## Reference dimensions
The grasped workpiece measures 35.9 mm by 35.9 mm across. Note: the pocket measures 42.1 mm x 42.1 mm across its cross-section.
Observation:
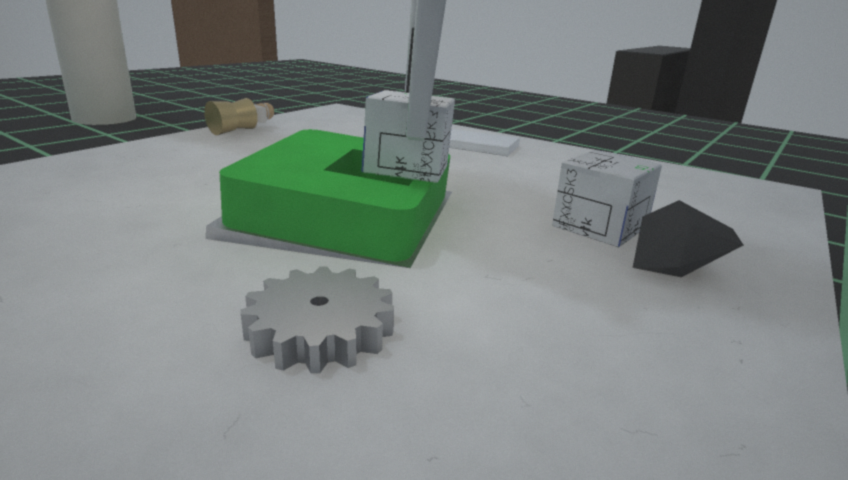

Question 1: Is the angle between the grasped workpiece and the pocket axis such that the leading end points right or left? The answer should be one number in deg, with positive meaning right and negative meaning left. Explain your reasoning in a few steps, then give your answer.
Leading end at (406, 169)
10 mm back along its center line: (408, 149)
If it were straight, that would be at (408, 149)
The difference has a component of 0.2 px left
At about 2.07 px/mm, that's 0.2 / 2.07 = 0.1 mm
Its tail end leans asin(0.1 / 10) = 1° that way, so its leading end points right
=> 1
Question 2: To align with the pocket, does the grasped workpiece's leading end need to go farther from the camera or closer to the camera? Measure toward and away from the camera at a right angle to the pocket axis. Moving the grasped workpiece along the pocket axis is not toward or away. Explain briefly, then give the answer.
Leading end at (406, 169), pocket at (378, 165)
Gap along the axis ≈ 1.8 mm
Pushed straight in, it lands at (406, 172)
Its miss has a component of 4.3 px closer to the camera
Scale that way ≈ 0.62 px/mm
Offset = 4.3 / 0.62 = 6.9 mm
=> farther
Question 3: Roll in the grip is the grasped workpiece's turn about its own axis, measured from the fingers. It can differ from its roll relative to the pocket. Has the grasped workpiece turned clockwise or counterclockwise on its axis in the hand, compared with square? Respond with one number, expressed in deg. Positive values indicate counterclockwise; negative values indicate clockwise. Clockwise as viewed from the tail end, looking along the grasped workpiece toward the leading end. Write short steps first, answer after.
Across its leading end, its midline runs from (372, 164) to (441, 174)
Square in the fingers, that would run from (371, 166) to (441, 172)
So it's rolled about 13° clockwise
=> -13
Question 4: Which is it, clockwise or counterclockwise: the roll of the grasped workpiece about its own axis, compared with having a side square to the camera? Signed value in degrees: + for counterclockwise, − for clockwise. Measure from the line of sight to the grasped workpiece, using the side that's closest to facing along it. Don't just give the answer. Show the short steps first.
Across its leading end, its midline runs from (372, 164) to (441, 174)
Square to the camera, that would run from (371, 166) to (441, 172)
So it's rolled about 9° clockwise
=> -9
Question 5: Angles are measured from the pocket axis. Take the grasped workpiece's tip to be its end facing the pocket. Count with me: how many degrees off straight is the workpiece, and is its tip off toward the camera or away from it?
4 degrees, toward the camera.
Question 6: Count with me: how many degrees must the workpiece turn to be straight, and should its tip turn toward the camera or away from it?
4 degrees, away from the camera.
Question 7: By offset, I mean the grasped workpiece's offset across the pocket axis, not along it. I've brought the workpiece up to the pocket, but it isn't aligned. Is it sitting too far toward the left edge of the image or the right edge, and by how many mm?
The right edge, 14.0 mm
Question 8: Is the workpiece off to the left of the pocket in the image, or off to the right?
It's off to the right.
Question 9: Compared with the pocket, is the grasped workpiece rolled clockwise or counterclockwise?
counterclockwise
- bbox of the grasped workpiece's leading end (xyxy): [363, 157, 445, 182]
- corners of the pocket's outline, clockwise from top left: (322, 170), (353, 148), (428, 162), (408, 185)
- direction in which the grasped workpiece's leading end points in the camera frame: [-0.10, 0.93, 0.36]
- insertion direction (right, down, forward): [-0.11, 0.90, 0.42]
